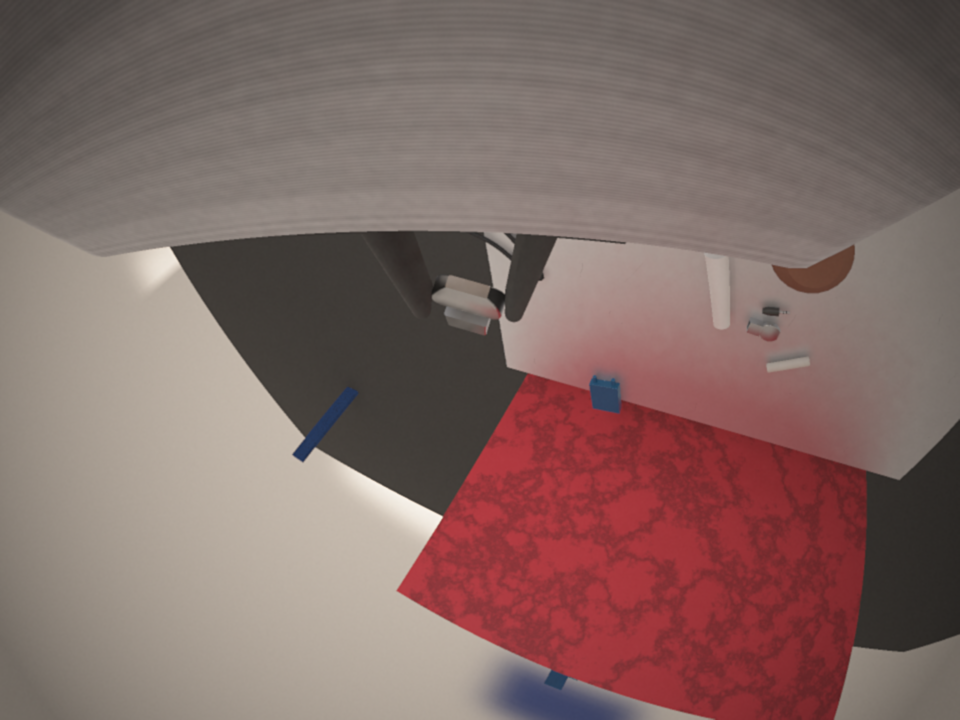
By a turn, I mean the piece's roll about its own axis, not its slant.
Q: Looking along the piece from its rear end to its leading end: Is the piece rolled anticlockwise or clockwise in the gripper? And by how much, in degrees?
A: Clockwise, 14 degrees
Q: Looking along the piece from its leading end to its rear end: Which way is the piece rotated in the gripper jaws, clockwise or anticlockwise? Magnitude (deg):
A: Anticlockwise, 14 degrees
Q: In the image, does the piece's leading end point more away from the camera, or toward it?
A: Away
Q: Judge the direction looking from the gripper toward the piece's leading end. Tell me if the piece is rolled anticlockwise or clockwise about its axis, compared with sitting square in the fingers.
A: Clockwise
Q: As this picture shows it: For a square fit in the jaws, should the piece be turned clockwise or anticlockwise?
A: Anticlockwise
